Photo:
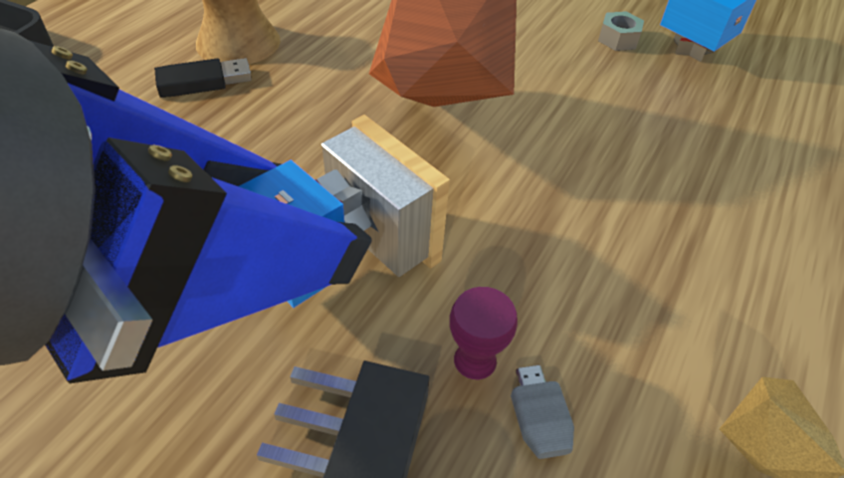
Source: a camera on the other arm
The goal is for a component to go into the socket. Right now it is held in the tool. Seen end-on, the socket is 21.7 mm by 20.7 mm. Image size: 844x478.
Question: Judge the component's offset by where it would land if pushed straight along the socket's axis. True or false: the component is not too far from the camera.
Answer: True

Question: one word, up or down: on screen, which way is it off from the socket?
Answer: up

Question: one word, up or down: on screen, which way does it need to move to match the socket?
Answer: down

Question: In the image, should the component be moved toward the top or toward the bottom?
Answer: Bottom
